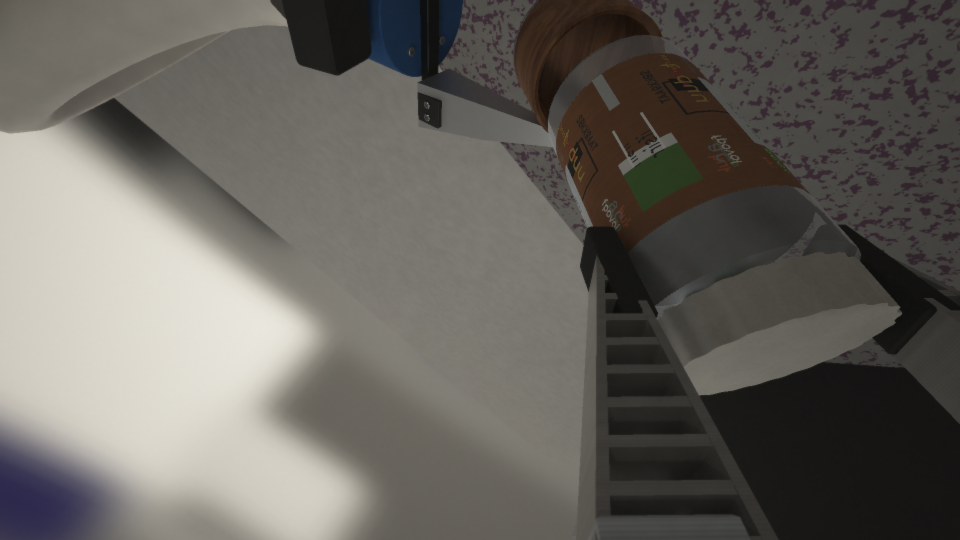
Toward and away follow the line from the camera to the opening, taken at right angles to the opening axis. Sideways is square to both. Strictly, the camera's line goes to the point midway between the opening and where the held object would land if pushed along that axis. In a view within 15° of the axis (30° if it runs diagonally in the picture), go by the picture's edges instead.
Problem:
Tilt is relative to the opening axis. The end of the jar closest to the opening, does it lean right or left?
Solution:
It leans right.
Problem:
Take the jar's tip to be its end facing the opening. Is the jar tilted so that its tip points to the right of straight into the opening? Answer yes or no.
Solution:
yes
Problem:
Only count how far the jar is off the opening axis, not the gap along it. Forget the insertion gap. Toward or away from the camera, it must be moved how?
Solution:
Away from the camera
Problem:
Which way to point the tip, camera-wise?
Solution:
Away from the camera.
